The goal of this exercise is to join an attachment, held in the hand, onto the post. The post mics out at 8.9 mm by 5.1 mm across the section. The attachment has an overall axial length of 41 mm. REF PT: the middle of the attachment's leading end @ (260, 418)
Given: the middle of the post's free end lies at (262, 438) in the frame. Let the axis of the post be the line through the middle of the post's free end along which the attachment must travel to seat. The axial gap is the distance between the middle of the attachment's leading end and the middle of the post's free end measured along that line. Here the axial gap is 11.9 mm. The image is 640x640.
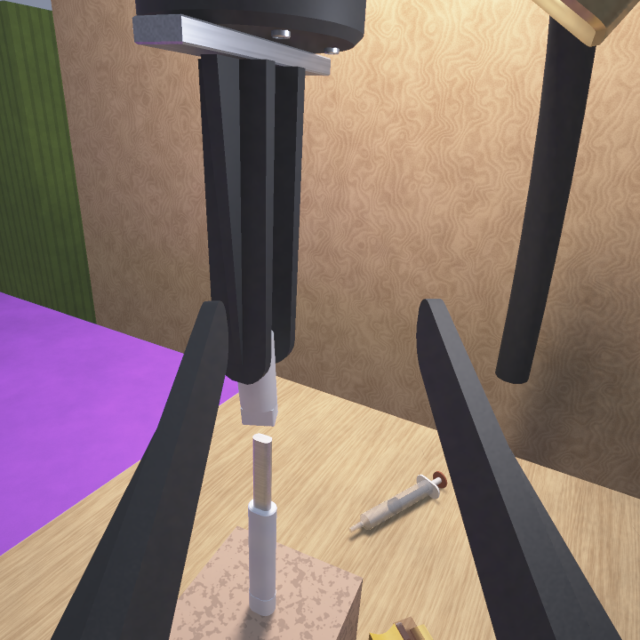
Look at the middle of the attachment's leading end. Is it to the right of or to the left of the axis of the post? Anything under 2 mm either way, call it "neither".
neither

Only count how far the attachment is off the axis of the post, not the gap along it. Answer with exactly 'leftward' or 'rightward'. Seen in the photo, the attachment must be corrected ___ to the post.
rightward

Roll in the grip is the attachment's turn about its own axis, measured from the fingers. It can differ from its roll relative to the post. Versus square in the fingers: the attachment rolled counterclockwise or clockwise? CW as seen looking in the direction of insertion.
Counterclockwise

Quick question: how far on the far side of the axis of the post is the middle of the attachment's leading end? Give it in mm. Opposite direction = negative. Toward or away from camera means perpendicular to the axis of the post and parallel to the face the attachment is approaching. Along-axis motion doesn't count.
-2.3

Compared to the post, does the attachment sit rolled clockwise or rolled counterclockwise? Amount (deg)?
18.9° counterclockwise

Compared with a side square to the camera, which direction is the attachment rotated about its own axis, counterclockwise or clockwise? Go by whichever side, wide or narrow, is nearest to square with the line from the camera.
Clockwise

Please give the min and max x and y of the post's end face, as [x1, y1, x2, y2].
[252, 433, 272, 443]

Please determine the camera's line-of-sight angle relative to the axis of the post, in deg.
53.7

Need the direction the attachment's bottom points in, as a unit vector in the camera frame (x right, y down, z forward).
[0.01, 0.87, 0.49]

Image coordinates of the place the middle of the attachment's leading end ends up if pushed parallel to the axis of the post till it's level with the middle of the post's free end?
(260, 441)

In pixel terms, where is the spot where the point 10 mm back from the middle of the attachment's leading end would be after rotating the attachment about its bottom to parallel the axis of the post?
(260, 397)
